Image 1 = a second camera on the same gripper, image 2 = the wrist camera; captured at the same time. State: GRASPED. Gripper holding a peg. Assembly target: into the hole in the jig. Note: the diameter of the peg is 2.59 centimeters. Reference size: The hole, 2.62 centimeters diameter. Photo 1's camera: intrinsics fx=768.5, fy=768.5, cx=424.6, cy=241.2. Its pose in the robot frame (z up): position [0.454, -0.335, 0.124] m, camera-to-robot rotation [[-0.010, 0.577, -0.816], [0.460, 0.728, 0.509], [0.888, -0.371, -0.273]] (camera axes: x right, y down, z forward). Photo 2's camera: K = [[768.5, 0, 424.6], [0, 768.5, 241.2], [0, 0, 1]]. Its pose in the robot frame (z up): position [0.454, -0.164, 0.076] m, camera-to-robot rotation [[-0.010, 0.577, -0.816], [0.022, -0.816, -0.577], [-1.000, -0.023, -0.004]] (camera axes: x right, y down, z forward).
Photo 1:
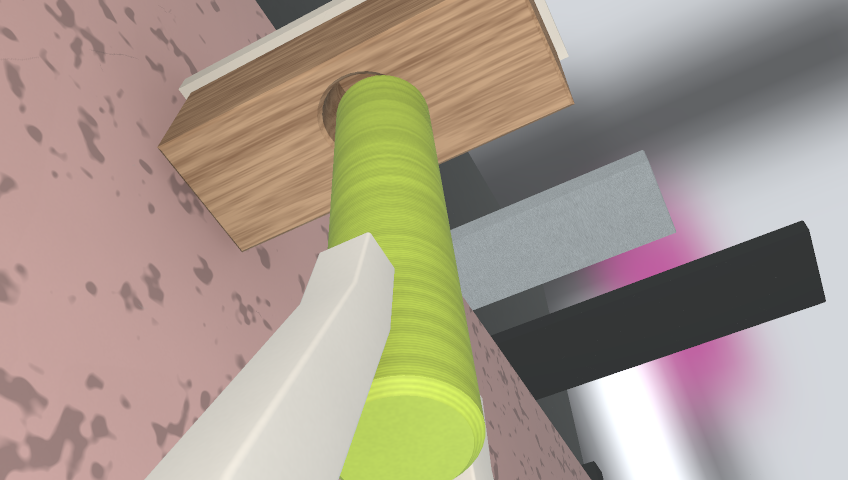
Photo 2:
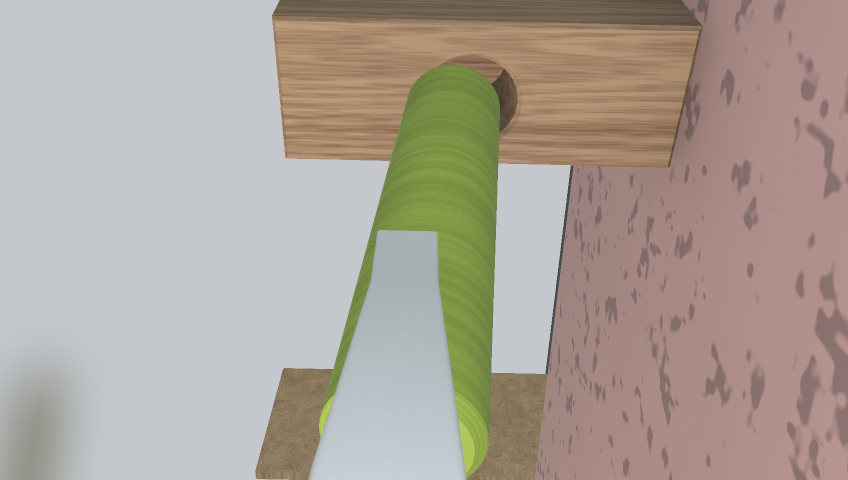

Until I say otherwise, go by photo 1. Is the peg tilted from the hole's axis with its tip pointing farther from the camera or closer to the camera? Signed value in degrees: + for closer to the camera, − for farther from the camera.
-3

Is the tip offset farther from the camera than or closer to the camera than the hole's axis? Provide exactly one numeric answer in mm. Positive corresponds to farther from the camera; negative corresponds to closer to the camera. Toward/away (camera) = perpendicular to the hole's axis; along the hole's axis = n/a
-3

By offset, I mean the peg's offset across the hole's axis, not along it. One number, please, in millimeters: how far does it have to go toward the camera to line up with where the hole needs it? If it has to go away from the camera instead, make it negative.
-3 mm

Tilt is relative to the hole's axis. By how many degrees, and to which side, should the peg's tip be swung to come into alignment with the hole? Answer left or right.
4 degrees, right
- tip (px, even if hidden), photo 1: [382, 116]
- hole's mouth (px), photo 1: [367, 118]
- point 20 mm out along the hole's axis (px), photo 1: [362, 152]
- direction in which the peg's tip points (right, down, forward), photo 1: [-0.07, -0.55, 0.83]
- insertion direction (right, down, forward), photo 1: [0.01, -0.58, 0.82]
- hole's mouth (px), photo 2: [471, 102]
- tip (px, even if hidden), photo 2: [453, 106]
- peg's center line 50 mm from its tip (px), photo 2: [439, 201]
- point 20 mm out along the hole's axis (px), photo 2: [474, 136]
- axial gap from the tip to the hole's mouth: 3 mm
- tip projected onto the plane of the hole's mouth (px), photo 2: [453, 101]
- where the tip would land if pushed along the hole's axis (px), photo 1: [383, 111]
